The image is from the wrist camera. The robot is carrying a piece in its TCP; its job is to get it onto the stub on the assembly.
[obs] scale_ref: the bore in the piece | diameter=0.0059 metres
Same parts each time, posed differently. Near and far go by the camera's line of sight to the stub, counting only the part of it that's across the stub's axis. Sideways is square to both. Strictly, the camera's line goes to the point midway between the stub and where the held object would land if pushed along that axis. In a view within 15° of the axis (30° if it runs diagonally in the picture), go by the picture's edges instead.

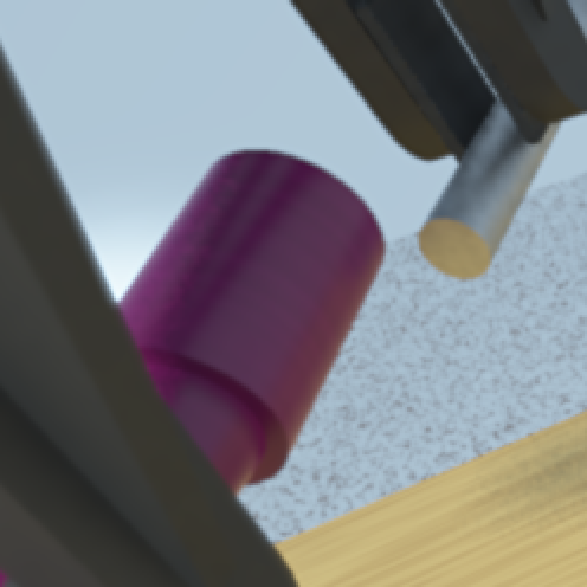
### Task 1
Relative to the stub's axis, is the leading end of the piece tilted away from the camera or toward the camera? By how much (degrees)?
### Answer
Toward, 2°
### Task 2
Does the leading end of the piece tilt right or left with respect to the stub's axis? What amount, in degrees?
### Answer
Left, 3°

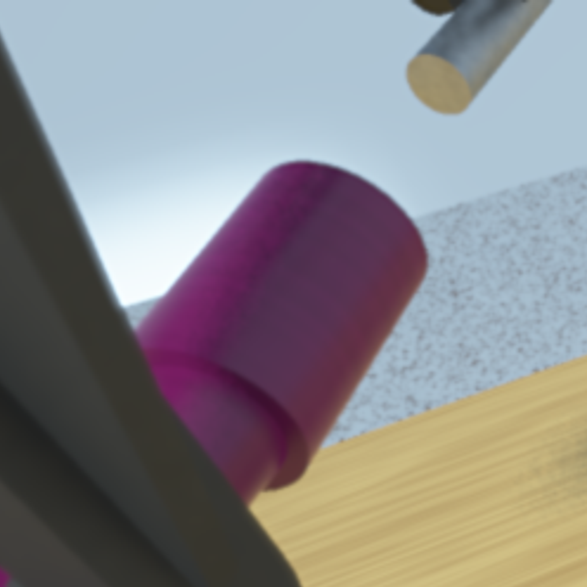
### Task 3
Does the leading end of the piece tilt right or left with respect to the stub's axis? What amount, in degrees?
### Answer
Left, 2°

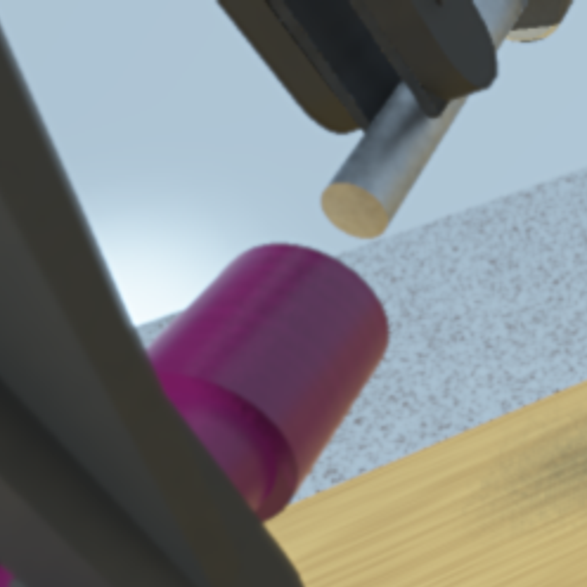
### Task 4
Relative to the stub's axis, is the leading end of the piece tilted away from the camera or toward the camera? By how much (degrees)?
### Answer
Away, 10°

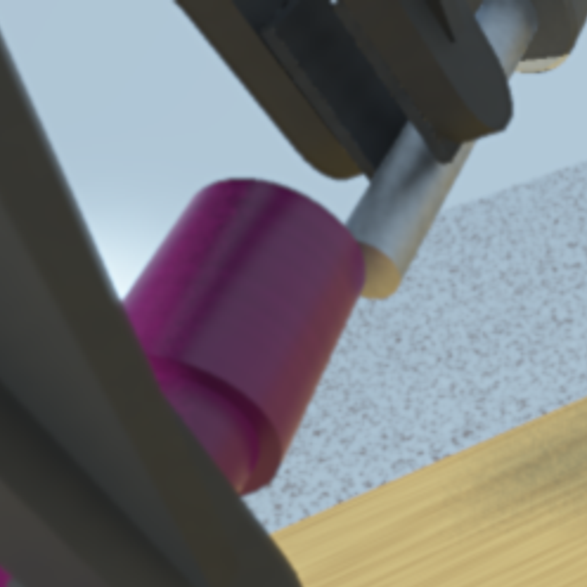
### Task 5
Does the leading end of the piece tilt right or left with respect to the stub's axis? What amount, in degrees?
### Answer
Left, 2°

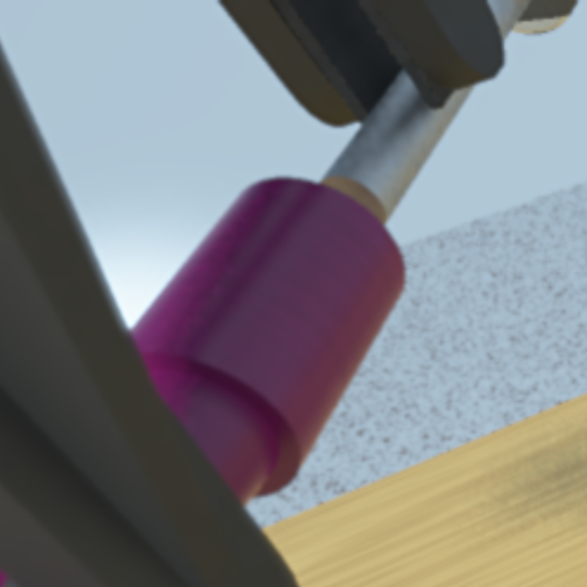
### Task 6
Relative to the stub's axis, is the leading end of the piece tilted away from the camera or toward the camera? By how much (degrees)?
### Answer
0°
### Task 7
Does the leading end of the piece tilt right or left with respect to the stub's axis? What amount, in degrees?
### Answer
0°
